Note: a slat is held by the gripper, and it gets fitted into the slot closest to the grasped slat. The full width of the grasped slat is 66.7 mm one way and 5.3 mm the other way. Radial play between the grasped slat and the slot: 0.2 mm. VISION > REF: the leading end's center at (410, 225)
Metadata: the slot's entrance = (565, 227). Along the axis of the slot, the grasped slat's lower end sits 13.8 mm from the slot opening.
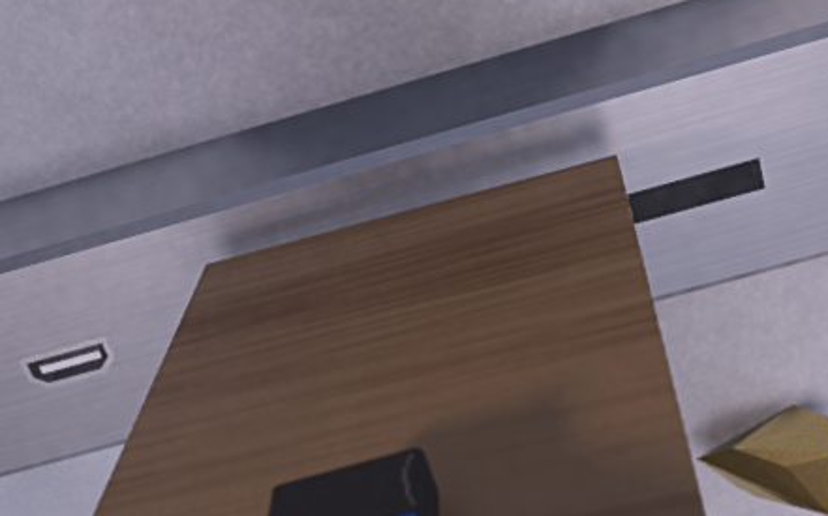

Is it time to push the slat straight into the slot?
No. Swing the slat's rear end 3° right and 2° to the near side, pivoting on its leading end. Move the slat 25 mm right and 10 mm to the far side. Then slide it straight in.
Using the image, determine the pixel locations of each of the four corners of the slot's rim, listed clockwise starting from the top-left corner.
(370, 265), (759, 157), (765, 188), (380, 294)
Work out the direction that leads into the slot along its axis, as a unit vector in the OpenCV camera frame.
[-0.01, -0.40, 0.92]
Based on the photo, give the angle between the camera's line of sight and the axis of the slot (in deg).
24°
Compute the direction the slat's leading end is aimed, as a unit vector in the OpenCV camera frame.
[0.04, -0.45, 0.89]
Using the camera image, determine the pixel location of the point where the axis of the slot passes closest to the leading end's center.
(575, 260)
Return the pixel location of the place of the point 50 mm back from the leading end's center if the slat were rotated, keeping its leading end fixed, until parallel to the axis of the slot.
(408, 386)
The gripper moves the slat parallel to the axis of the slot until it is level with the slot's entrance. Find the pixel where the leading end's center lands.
(410, 193)
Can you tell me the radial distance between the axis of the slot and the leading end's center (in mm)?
27 mm
